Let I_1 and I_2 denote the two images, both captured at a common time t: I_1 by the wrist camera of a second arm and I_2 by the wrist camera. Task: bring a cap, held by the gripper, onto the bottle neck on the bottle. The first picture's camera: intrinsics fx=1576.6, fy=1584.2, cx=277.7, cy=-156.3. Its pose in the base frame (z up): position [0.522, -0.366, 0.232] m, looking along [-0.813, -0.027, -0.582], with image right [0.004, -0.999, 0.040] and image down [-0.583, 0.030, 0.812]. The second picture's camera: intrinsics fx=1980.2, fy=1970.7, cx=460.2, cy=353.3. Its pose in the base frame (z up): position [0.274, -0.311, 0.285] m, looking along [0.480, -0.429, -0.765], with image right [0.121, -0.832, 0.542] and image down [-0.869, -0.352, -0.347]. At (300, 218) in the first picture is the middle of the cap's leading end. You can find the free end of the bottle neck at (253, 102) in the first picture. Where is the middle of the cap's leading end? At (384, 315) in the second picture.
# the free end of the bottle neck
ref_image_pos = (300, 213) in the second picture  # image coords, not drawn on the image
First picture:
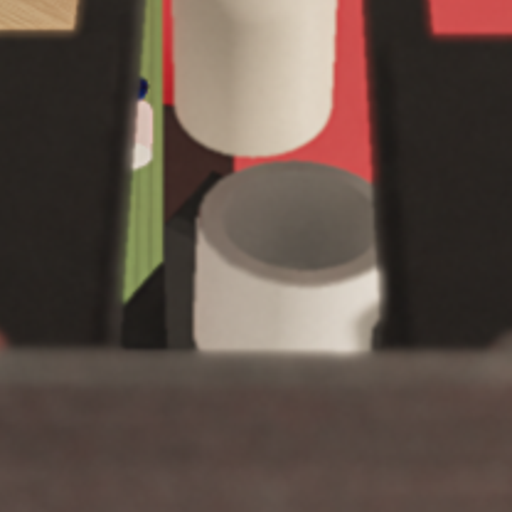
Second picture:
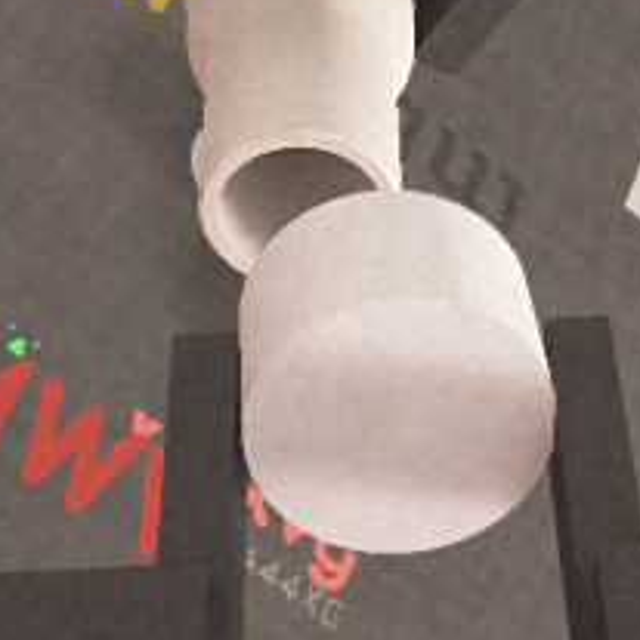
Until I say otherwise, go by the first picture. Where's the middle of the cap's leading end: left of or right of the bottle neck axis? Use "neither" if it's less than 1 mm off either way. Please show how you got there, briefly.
Leading end at (300, 218), bottle neck at (253, 102)
Gap along the axis ≈ 13.9 mm
Pushed straight on, it lands at (303, 128)
Its miss has a component of 50.9 px right
Scale that way ≈ 9.11 px/mm
Offset = 50.9 / 9.11 = 5.6 mm
Answer: Right

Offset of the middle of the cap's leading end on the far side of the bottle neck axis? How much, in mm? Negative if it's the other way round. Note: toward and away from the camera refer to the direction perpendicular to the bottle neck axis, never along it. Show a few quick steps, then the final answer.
The first picture: leading end at (300, 218), bottle neck at (253, 102)
The second picture: leading end at (384, 315), bottle neck at (300, 213)
Let g be the gap along the axis, d the offset away from the first picture's camera, and s the offset to the right in the first picture
s ≈ 5.6 mm
In the first picture it looks 12.9 mm out along the axis: 0.73 g - 0.68 d + 0.01 s = 12.9
In the second picture it looks 8.0 mm out along the axis: 0.63 g + 0.7 d + 0.35 s = 8.0
Solving: g = 13.9 mm, d = -3.9 mm
Answer: -3.9

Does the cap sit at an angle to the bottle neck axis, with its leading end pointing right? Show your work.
Leading end at (300, 218)
10 mm back along its center line: (295, 289)
If it were straight, that would be at (298, 278)
The difference has a component of 3.2 px left
At about 8.57 px/mm, that's 3.2 / 8.57 = 0.4 mm
Its back end leans asin(0.4 / 10) = 2° that way, so its leading end points right
Answer: Yes

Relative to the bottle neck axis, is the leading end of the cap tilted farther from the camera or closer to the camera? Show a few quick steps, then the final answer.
Leading end at (300, 218)
10 mm back along its center line: (295, 289)
If it were straight, that would be at (298, 278)
The difference has a component of 11.3 px closer to the camera
At about 6.75 px/mm, that's 11.3 / 6.75 = 1.7 mm
Its back end leans asin(1.7 / 10) = 10° that way, so its leading end points farther from the camera
Answer: Farther
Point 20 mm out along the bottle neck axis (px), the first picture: (251, 229)
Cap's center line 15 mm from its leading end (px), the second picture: (400, 423)
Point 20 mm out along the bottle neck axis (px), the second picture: (299, 375)
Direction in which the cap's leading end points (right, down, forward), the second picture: [-0.11, -0.55, 0.83]
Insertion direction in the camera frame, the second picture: [-0.06, -0.68, 0.73]
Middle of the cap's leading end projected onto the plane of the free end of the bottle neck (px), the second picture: (379, 206)
